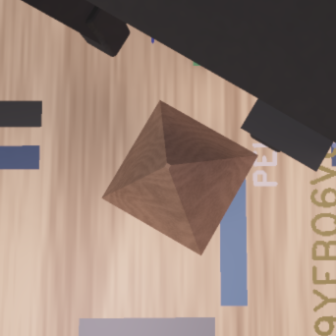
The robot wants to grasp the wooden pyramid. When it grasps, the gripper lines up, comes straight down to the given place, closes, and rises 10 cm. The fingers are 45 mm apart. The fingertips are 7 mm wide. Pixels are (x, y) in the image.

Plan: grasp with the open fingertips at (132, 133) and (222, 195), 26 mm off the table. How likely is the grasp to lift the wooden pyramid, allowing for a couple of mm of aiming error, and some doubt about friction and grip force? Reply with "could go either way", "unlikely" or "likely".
could go either way
